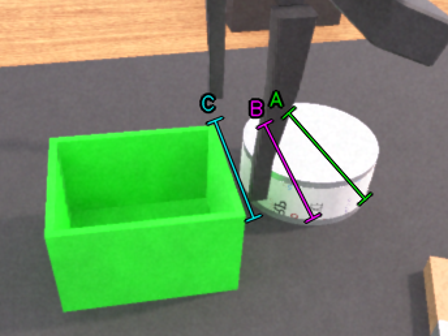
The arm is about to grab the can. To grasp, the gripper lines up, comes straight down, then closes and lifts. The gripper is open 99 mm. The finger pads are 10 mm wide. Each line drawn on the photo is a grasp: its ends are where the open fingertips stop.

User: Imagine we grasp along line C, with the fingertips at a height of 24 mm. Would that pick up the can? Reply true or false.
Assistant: false
